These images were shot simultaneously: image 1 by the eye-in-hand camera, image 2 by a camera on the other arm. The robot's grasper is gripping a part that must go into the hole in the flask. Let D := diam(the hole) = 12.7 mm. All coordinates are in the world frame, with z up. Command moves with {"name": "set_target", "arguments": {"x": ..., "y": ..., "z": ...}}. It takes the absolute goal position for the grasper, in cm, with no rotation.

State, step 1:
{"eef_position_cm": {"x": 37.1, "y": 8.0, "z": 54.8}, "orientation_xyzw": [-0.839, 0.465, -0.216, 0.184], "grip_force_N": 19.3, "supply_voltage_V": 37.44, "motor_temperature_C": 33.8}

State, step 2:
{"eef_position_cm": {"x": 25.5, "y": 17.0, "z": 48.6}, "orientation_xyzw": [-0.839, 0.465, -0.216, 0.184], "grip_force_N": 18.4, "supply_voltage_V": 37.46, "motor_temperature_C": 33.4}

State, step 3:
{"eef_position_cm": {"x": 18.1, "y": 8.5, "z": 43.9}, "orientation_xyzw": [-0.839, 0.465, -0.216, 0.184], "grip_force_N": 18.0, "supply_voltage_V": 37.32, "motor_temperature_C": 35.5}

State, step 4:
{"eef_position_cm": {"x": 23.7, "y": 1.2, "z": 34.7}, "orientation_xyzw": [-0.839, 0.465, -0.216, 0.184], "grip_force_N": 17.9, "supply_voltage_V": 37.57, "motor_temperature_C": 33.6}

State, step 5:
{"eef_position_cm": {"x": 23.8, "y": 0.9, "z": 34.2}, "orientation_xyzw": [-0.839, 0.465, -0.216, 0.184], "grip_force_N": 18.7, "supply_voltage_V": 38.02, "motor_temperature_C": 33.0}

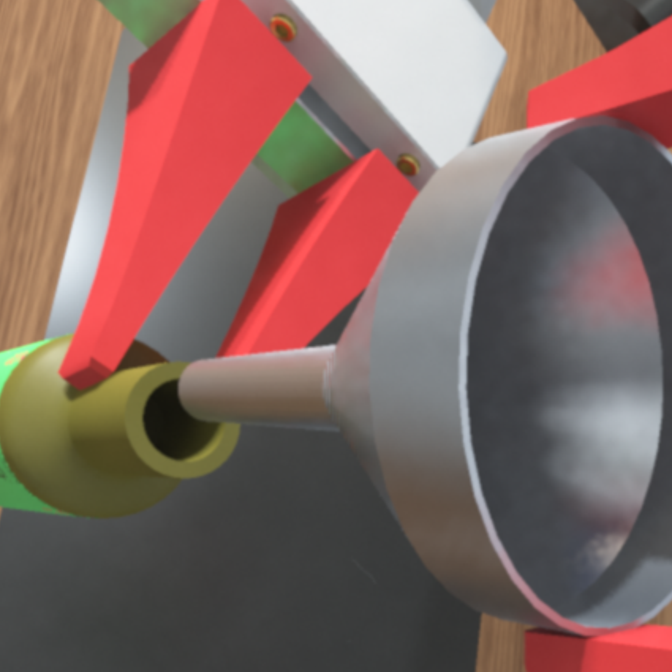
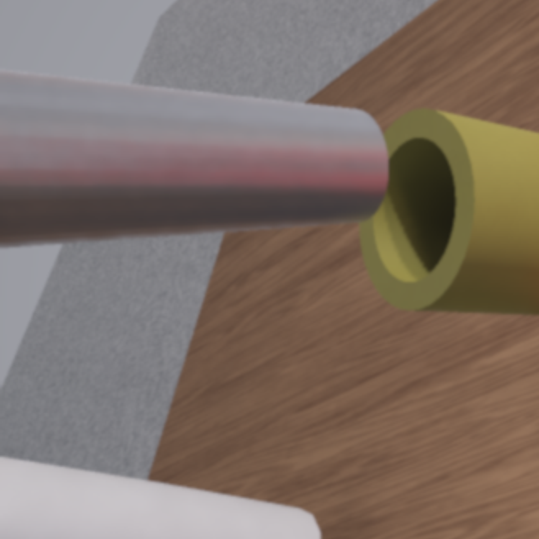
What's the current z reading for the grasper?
34.2
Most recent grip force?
18.7 N
